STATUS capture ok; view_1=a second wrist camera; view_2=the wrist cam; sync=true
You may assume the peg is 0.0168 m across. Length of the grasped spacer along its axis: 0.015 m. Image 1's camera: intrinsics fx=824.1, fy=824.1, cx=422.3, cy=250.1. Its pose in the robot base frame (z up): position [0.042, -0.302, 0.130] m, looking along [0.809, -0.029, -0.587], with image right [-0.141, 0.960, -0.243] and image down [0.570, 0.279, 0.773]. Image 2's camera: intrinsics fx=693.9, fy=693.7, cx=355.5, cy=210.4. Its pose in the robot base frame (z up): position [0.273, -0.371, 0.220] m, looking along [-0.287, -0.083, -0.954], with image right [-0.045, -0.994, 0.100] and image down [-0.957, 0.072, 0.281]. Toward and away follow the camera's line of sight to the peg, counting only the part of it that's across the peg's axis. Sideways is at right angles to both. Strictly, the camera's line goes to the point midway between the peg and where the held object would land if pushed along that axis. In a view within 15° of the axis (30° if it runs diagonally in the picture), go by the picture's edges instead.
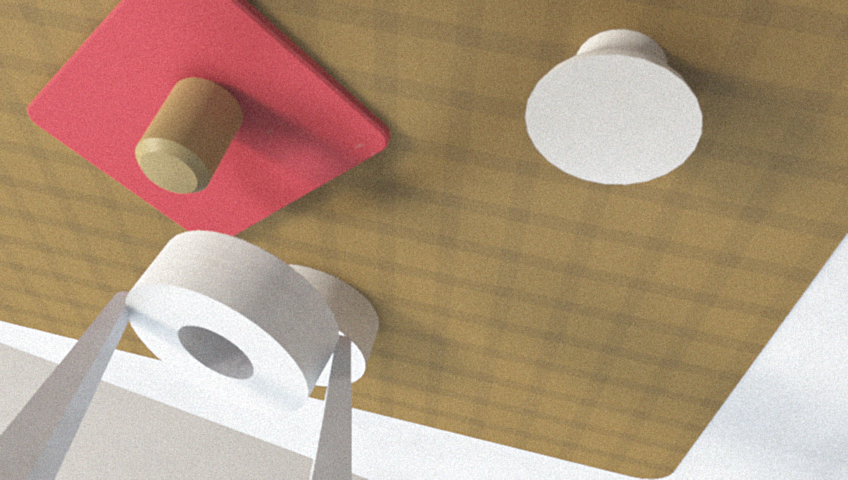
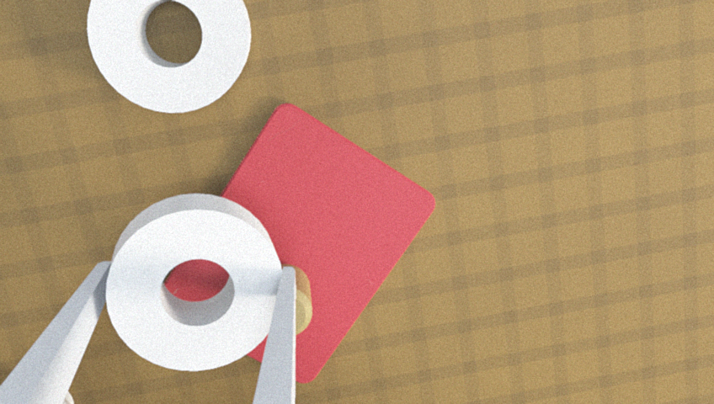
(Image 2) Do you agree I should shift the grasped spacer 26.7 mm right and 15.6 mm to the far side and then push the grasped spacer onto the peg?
Not yet. Swing the grasped spacer's rear end 8.3 deg left, pivoting on its leading end. Then make that move, and push it straight on.
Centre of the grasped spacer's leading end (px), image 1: (251, 299)
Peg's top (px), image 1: (168, 173)
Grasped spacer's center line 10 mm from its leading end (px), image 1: (228, 333)
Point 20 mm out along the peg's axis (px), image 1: (126, 244)
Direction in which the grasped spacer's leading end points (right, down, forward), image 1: [0.38, -0.71, 0.59]
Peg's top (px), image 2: (284, 315)
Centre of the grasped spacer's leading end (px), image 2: (196, 270)
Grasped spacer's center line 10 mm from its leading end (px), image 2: (197, 284)
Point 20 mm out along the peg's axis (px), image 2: (284, 346)
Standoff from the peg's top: 12.1 mm
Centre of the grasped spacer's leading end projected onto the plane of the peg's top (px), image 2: (200, 255)
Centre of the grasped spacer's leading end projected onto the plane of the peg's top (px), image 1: (270, 257)
